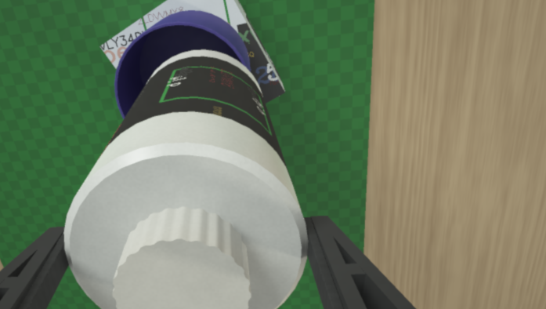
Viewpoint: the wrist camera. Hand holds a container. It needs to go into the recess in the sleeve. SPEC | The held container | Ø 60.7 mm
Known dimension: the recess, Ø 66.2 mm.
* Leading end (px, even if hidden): x=203, y=111
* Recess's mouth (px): x=182, y=94
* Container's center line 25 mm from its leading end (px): x=201, y=129
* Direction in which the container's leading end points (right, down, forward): [0.00, -0.44, 0.90]
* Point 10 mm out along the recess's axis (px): x=180, y=100
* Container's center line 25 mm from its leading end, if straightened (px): x=198, y=129
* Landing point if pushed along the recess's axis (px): x=203, y=109
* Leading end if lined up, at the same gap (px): x=182, y=96

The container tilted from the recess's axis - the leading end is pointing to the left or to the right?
Left

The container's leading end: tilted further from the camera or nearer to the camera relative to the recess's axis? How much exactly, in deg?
Further, 1°

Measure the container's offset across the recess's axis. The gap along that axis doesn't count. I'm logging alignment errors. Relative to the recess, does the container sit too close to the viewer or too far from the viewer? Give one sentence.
It sits too far from the viewer.

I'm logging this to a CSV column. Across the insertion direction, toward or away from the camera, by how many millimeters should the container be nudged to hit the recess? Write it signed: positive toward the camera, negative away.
4
